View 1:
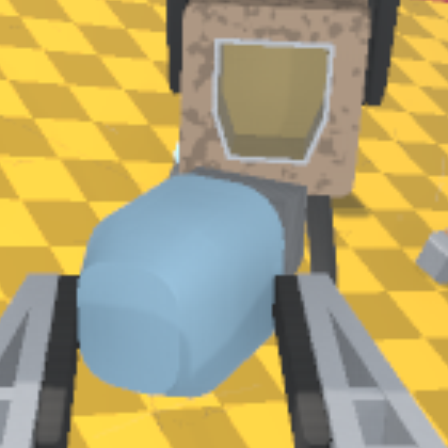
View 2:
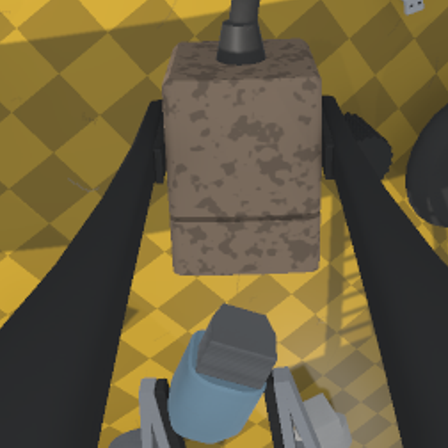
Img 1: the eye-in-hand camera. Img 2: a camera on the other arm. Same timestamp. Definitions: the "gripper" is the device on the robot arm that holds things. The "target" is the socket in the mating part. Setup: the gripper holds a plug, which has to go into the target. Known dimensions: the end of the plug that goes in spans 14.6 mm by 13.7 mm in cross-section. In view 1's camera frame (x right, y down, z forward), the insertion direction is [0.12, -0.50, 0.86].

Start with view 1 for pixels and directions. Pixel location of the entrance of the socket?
(270, 103)

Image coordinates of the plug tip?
(250, 234)

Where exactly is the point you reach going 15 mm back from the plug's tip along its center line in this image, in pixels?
(191, 280)

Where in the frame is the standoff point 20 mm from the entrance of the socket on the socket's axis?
(262, 153)

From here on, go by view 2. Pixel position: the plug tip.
(244, 328)

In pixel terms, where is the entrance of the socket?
(245, 237)

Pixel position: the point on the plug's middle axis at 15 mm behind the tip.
(219, 378)

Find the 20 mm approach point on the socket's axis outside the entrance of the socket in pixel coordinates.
(247, 325)

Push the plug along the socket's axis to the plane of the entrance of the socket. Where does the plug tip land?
(242, 216)

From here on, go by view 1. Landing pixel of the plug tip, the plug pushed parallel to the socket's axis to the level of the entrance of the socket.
(263, 158)

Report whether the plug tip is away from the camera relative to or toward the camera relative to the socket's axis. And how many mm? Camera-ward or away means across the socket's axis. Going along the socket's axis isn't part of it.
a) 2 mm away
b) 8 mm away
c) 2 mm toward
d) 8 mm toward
b

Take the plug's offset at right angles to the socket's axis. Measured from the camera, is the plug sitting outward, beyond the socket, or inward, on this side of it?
Outward
